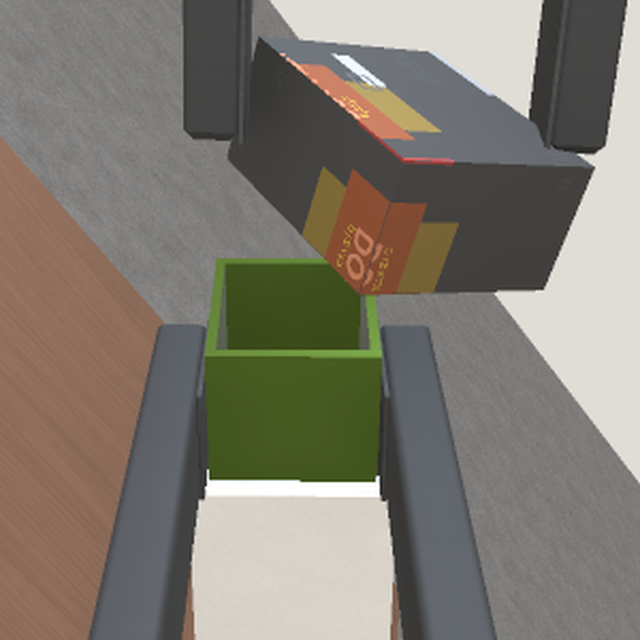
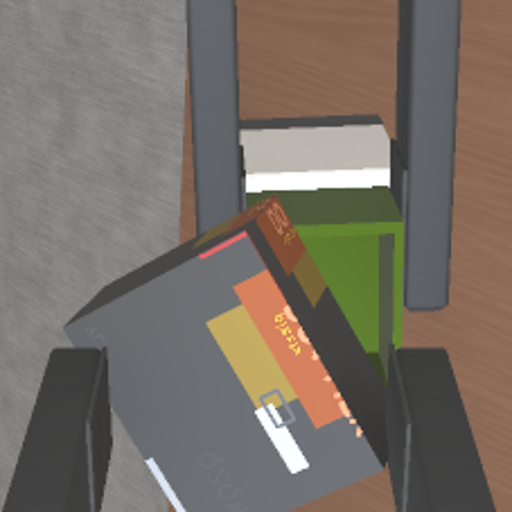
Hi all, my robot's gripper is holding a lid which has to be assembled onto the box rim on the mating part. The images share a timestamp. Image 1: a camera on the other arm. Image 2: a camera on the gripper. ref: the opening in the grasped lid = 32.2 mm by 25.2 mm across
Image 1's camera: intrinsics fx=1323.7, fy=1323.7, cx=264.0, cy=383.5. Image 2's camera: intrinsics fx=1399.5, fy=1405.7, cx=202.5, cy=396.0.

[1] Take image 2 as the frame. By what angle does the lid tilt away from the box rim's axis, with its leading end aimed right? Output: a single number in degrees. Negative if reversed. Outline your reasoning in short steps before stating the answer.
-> Leading end at [252, 349]
10 mm back along its center line: [235, 375]
If it were straight, that would be at [254, 376]
The difference has a component of 18.5 px left
At about 7.17 px/mm, that's 18.5 / 7.17 = 2.6 mm
Its tail end leans asin(2.6 / 10) = 15° that way, so its leading end points right
Final answer: 15
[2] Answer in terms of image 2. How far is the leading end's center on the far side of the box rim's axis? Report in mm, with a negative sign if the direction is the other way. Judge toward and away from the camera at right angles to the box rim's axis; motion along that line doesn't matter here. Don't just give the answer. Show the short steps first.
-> Image 2: leading end at [252, 349], box rim at [326, 319]
Image 1: leading end at [380, 224], box rim at [293, 304]
Let g be the gap along the axis, d the offset away from image 2's camera, and s the offset to the right in image 2
s ≈ -11.6 mm
In image 2 it looks 1.8 mm out along the axis: 0.36 g + 0.93 d + 0.07 s = 1.8
In image 1 it looks 10.9 mm out along the axis: 0.89 g + 0.45 d - 0.06 s = 10.9
Solving: g = 12.5 mm, d = -2.0 mm
Final answer: -2.0
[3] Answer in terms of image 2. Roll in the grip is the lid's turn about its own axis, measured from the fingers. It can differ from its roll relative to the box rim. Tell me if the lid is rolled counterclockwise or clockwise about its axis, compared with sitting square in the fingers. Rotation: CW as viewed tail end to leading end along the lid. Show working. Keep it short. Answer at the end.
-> Across its leading end, its midline runs from [187, 240] to [314, 454]
Square in the fingers, that would run from [252, 227] to [252, 463]
So it's rolled about 31° counterclockwise
Final answer: Counterclockwise
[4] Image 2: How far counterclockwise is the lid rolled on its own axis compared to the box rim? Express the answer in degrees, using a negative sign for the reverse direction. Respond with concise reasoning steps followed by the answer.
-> Across its leading end, its midline runs from [187, 240] to [314, 454]
Matched to the box rim, that would run from [248, 226] to [255, 463]
So it's rolled about 29° counterclockwise
Final answer: 29
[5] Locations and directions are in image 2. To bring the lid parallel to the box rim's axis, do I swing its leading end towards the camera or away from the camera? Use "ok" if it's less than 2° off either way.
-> Towards
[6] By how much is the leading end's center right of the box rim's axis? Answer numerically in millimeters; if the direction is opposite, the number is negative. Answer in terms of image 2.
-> -11.6
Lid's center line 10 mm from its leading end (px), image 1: [402, 157]
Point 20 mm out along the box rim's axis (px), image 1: [293, 170]
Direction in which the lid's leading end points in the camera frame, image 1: [-0.25, 0.82, 0.51]
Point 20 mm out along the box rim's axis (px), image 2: [337, 370]
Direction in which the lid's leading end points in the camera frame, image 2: [0.26, -0.39, 0.88]
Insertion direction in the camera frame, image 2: [0.00, -0.40, 0.91]
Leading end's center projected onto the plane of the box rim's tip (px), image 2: [249, 319]
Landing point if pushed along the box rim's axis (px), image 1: [377, 306]
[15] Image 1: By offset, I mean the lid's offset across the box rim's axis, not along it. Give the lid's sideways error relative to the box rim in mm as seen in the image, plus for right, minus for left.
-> +11.8 mm
